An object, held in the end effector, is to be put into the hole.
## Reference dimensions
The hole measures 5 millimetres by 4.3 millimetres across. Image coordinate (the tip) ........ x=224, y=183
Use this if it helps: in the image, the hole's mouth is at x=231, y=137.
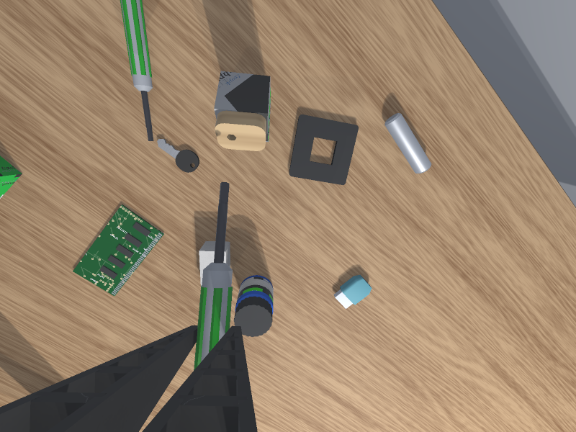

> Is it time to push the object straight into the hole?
Not yet. Swing the object's back end 3.0 deg to the left and 14.6 deg nearer to the camera, pivoting on its tip. Turn it 6.2 deg clockwise, as seen from its back end. Then slide it straight in.

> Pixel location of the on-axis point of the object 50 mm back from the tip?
x=216, y=294

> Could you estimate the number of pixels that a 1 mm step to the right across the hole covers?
2.1

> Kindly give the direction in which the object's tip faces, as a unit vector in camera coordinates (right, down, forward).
[0.04, -0.99, 0.14]

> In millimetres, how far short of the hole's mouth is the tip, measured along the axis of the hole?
26.6 mm

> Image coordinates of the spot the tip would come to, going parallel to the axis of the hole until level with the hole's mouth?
x=231, y=137

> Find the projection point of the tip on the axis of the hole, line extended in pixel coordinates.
x=225, y=183

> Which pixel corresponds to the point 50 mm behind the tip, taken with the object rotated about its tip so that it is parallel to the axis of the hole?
x=209, y=295
